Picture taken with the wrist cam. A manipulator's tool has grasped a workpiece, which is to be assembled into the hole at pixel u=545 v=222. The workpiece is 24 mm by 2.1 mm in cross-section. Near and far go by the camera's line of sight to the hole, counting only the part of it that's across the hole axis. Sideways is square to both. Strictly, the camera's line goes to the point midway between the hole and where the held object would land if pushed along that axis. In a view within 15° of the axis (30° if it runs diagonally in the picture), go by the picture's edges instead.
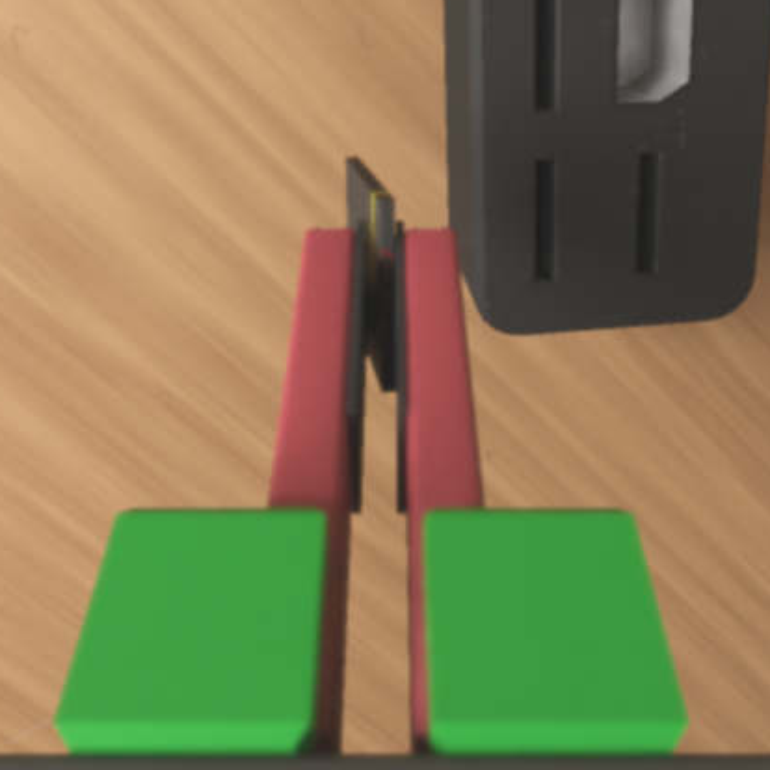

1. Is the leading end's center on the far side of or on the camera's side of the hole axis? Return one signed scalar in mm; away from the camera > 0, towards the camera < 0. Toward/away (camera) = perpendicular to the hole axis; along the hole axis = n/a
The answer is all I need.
-25

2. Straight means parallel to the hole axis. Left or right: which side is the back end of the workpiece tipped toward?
Right

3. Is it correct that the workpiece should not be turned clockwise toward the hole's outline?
Yes

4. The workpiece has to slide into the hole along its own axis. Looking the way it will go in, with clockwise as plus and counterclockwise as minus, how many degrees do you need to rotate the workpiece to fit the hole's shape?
-2°

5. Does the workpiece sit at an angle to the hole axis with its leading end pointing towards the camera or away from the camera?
away

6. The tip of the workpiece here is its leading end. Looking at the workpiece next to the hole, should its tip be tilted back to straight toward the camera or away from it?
Its tip should be tilted back toward the camera.
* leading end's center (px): x=353, y=229
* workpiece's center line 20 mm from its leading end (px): x=372, y=267
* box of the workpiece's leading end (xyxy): [345, 156, 361, 301]
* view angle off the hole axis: 27 degrees
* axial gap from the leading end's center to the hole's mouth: 24 mm
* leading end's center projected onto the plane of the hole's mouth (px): x=349, y=184
